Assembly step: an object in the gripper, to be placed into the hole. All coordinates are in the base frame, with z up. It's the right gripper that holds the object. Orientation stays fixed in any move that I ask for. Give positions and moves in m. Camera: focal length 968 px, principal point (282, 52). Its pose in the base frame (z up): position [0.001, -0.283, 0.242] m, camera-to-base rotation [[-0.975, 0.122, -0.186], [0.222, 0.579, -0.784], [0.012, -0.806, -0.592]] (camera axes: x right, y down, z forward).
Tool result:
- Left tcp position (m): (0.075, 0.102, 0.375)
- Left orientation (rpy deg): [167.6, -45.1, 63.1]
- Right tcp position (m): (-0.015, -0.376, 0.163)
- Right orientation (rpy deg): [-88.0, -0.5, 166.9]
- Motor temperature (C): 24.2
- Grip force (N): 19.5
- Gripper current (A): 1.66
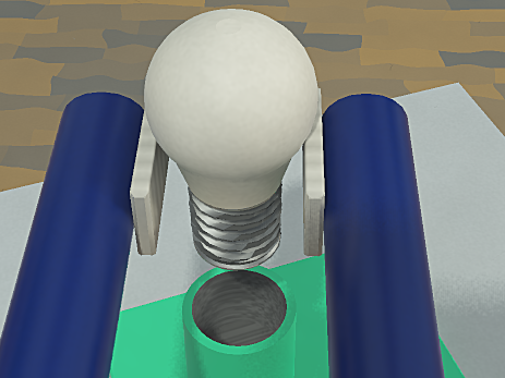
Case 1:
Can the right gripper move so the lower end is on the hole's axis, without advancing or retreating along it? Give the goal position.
(-0.015, -0.377, 0.163)
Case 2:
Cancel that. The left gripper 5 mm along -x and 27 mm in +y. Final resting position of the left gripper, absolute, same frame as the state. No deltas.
(0.070, 0.129, 0.375)
